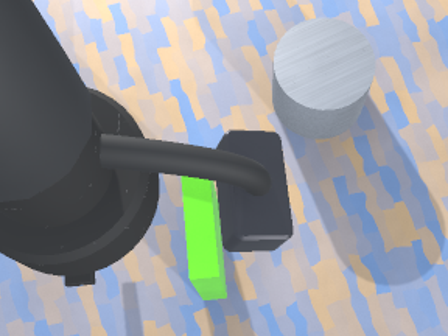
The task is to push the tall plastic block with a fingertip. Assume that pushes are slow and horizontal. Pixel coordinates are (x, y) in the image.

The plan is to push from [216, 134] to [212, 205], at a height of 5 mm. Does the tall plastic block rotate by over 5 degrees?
No.
